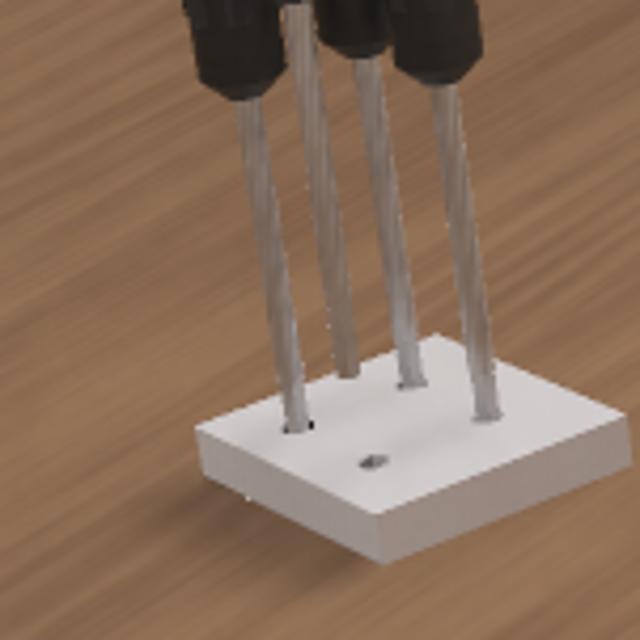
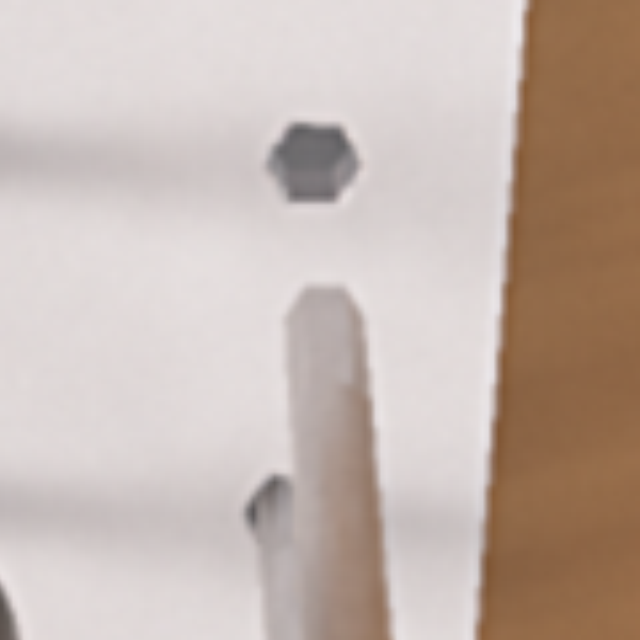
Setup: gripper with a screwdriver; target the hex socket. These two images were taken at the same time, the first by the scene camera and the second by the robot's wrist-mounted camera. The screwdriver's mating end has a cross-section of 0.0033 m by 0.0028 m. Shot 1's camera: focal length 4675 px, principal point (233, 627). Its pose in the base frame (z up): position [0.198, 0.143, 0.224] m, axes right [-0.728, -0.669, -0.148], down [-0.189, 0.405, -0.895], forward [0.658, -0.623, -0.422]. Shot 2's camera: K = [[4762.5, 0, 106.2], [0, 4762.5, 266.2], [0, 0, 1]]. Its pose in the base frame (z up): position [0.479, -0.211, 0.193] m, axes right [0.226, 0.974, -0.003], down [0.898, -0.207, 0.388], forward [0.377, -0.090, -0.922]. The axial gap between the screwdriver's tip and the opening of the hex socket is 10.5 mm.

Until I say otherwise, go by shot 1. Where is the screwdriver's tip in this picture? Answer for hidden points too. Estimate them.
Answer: (348, 375)
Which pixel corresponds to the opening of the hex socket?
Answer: (372, 461)
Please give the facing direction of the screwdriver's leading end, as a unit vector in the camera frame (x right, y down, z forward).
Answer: [0.14, 0.90, 0.42]
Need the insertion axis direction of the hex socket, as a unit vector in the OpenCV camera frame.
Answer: [0.15, 0.89, 0.42]
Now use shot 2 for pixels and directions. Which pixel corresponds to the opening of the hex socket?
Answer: (314, 165)
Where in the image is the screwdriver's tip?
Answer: (324, 316)
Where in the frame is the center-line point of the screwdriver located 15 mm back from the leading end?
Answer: (335, 475)
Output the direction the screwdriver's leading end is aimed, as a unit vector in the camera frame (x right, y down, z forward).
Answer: [0.01, -0.39, 0.92]
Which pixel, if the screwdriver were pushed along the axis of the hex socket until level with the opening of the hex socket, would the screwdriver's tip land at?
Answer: (314, 216)
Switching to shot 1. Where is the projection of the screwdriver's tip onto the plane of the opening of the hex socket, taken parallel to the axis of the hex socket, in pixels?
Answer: (361, 456)
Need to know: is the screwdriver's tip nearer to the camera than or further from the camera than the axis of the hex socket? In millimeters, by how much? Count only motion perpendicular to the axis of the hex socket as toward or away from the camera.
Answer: 2 mm further
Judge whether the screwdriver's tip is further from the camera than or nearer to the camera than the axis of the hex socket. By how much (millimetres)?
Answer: 2 mm further
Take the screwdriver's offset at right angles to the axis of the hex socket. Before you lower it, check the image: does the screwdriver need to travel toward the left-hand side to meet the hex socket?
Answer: No
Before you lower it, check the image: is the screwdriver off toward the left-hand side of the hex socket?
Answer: Yes
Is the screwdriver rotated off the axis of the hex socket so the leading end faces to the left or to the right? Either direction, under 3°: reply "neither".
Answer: neither
